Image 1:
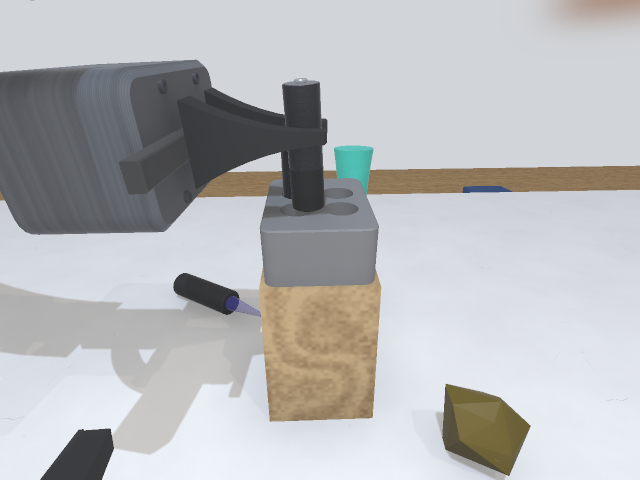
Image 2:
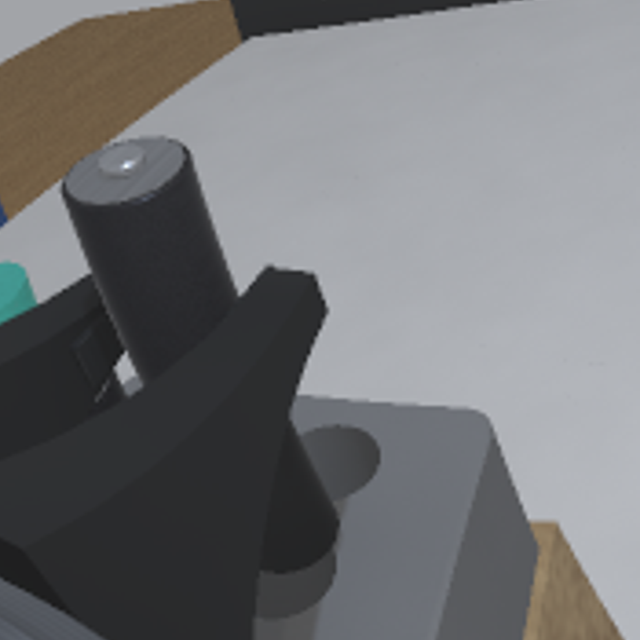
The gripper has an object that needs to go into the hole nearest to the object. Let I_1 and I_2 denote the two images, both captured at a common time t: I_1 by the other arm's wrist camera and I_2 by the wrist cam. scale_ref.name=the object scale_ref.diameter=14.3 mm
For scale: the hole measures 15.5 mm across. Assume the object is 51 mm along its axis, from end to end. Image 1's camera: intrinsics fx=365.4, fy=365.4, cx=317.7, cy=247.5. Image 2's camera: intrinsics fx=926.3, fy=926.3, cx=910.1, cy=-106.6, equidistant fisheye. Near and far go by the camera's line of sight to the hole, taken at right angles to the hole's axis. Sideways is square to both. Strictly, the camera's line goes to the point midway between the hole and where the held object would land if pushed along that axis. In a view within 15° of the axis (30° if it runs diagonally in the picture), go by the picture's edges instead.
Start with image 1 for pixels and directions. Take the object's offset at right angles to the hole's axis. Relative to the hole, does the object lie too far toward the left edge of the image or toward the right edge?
It lies too far toward the right edge.

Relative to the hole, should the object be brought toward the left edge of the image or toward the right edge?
It should be brought toward the left edge.

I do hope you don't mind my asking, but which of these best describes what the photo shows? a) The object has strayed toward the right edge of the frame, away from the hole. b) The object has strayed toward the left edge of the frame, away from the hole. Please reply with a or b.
a

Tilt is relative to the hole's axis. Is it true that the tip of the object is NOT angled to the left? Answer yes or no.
yes
